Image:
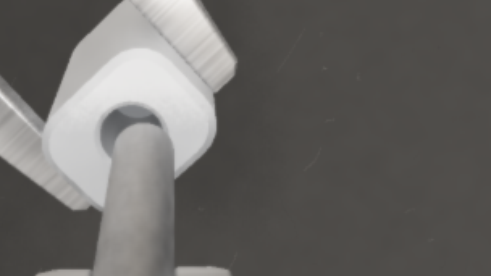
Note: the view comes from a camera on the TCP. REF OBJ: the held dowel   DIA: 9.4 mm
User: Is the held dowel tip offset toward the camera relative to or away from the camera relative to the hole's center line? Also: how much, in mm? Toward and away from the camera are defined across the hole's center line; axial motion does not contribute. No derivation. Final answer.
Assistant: Toward, 1.6 mm
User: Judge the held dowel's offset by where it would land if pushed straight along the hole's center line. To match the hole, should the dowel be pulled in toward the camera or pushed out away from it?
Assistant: Pushed out
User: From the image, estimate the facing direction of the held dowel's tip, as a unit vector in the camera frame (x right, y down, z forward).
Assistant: [0.00, -0.43, 0.90]
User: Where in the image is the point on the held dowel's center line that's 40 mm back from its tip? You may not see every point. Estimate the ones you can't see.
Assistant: (135, 260)
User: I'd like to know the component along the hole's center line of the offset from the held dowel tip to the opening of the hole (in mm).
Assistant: 10.6 mm
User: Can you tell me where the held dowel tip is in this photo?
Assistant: (144, 150)
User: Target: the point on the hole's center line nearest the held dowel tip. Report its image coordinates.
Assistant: (129, 159)
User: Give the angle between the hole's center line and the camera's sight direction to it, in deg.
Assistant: 18.3°
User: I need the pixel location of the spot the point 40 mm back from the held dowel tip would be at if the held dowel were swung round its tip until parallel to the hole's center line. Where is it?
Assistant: (135, 260)
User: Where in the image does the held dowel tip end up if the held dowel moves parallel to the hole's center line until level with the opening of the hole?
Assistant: (145, 129)
